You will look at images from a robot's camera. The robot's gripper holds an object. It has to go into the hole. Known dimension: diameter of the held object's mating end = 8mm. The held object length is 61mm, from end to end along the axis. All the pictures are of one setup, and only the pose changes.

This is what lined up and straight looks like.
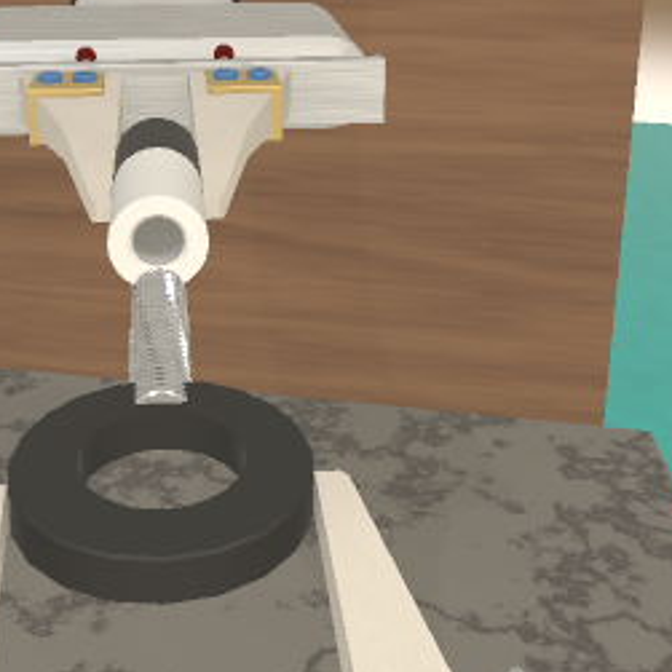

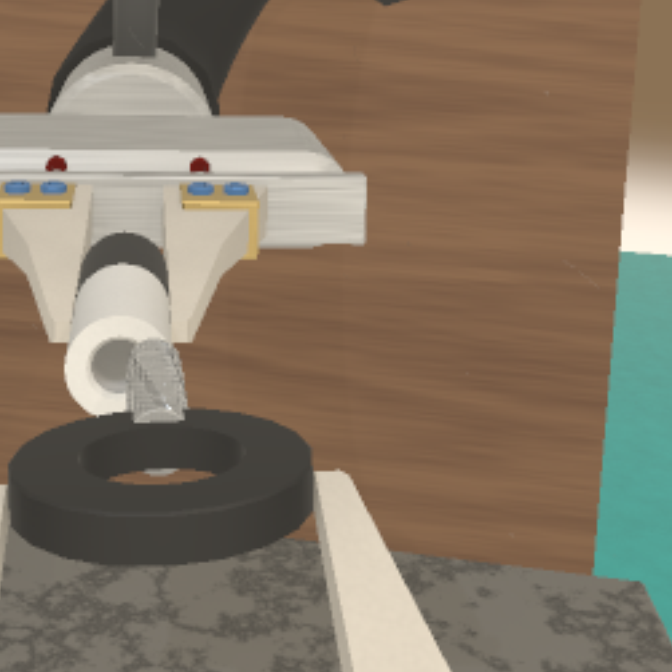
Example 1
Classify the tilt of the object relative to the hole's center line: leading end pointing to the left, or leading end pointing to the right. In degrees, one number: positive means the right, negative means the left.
0
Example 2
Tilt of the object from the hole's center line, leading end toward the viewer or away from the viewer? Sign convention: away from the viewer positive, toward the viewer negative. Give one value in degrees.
8
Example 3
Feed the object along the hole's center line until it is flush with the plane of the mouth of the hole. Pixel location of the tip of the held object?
[153, 353]
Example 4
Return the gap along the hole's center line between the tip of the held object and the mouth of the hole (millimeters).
4.3 mm
